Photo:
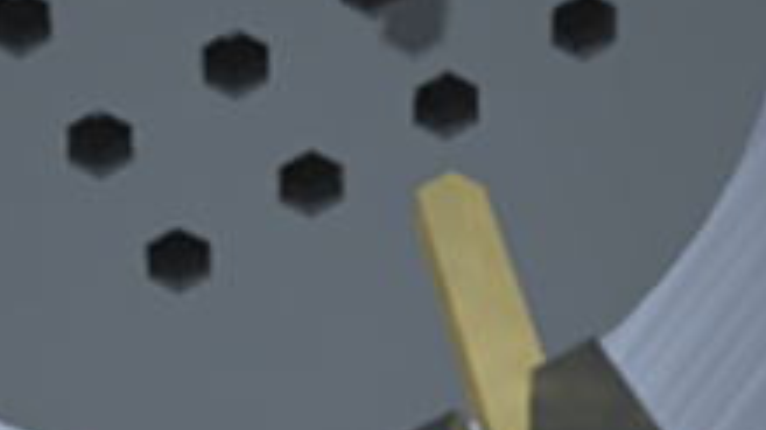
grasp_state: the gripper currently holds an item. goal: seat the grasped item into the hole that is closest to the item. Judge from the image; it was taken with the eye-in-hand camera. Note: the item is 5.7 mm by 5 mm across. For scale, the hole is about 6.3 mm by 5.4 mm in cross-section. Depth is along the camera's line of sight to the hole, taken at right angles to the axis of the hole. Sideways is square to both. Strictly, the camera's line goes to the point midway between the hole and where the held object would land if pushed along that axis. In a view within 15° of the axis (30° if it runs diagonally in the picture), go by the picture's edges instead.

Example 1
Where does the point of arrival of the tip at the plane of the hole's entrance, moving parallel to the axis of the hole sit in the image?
x=420, y=123

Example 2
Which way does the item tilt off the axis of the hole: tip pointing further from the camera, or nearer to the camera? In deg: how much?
11 degrees nearer

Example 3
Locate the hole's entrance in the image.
x=446, y=105

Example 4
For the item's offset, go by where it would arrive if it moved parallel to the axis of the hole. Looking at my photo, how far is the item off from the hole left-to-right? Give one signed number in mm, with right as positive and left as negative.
-2.5 mm

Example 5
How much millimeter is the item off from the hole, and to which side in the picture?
2.5 mm to the left

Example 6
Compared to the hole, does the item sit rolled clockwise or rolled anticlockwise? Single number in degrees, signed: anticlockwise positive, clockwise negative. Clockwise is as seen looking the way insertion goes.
0

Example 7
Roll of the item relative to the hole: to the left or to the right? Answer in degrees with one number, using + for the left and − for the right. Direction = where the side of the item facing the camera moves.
0

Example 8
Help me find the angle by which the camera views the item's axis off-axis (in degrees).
34

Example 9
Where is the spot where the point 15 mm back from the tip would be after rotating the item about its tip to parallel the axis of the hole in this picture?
x=475, y=280

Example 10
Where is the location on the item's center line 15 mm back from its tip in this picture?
x=485, y=315

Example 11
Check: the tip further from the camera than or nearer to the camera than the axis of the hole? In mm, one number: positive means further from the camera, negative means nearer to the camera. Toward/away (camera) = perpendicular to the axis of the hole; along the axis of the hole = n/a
0.6

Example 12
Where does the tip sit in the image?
x=448, y=202
